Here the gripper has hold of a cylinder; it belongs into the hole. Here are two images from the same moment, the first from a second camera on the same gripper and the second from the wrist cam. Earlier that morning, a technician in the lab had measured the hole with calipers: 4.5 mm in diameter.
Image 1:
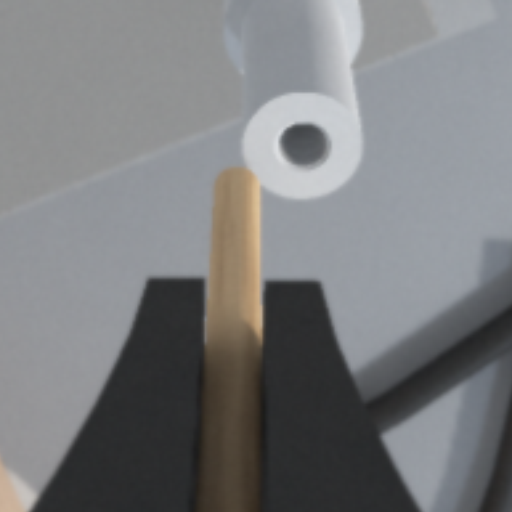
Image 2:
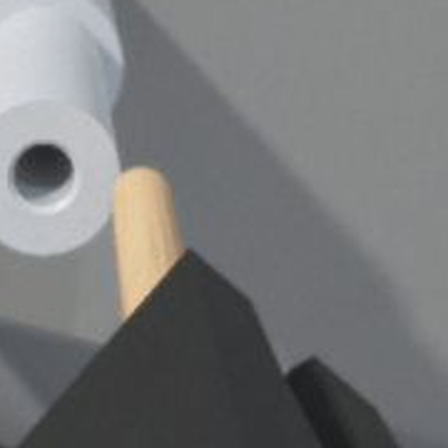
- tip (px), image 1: x=237, y=187
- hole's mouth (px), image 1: x=302, y=146
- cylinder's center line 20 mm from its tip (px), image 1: x=234, y=298
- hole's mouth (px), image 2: x=44, y=177
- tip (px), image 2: x=141, y=197
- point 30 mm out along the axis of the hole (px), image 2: x=49, y=394
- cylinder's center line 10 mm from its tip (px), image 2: x=151, y=262
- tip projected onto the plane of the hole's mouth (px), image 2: x=140, y=191
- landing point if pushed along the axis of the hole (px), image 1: x=237, y=181

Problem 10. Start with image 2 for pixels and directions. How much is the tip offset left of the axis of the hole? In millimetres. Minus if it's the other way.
-6.9

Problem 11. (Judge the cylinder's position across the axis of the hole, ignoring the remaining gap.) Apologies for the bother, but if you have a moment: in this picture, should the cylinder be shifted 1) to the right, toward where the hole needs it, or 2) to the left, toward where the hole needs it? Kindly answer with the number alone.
2

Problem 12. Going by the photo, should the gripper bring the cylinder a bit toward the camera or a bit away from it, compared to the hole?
A bit toward the camera, 1.9 mm.

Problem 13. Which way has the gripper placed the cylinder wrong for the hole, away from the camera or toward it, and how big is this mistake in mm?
Away from the camera, 1.9 mm.

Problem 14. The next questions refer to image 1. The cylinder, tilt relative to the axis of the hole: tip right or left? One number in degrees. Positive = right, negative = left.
1
